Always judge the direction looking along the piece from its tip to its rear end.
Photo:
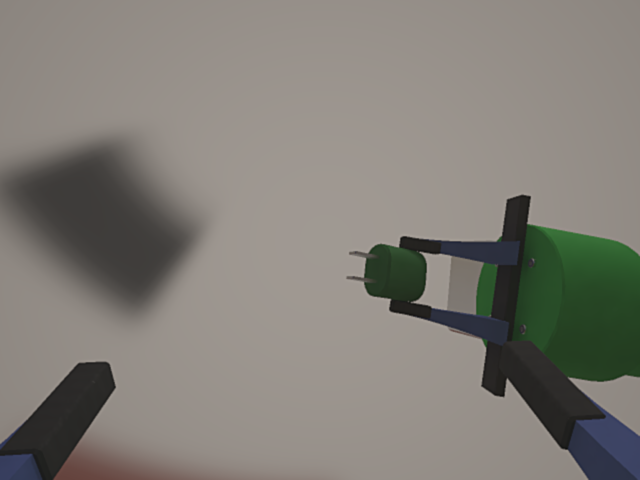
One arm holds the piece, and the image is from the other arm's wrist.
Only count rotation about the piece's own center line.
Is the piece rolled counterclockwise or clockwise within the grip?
Counterclockwise
